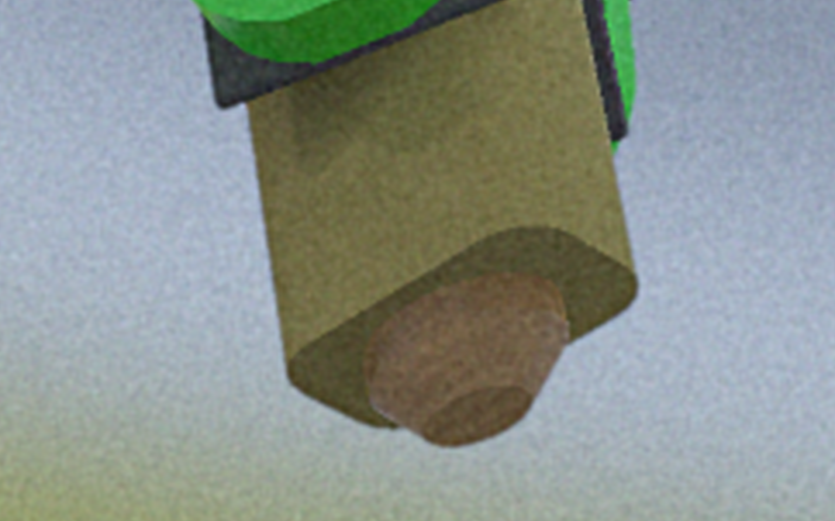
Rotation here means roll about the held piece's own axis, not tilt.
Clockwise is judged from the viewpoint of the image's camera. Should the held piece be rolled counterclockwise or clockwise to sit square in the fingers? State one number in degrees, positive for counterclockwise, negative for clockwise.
-15.3

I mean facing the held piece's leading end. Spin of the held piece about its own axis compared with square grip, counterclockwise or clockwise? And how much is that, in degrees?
Counterclockwise, 15.3°
